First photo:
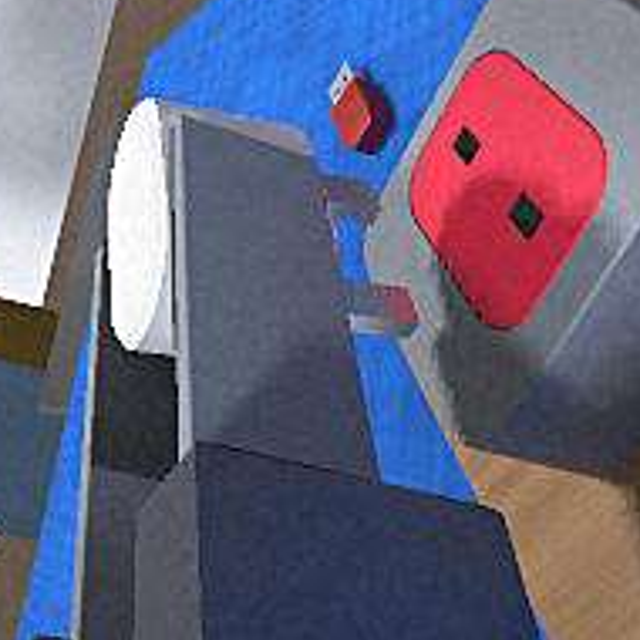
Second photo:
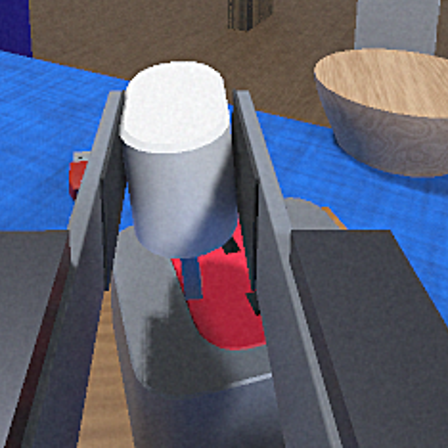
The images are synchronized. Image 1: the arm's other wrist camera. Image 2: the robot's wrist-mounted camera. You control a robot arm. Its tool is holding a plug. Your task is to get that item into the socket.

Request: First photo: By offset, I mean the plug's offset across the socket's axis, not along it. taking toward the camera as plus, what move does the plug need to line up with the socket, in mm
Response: +1.9 mm

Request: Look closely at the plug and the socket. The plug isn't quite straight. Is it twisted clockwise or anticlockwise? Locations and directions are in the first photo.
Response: clockwise

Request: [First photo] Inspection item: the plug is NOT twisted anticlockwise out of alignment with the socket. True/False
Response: True

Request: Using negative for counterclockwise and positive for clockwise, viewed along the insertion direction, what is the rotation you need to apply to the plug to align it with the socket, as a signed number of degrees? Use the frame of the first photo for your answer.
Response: -15°

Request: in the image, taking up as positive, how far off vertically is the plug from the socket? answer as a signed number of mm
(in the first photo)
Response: -17.1 mm

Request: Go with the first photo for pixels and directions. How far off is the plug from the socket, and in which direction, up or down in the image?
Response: 17.1 mm down

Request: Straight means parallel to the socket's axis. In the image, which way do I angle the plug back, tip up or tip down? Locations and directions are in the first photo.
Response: Tip down

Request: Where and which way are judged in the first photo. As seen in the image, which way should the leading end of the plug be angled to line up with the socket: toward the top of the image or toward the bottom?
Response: bottom

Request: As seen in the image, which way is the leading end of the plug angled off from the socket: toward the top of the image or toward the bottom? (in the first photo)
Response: top
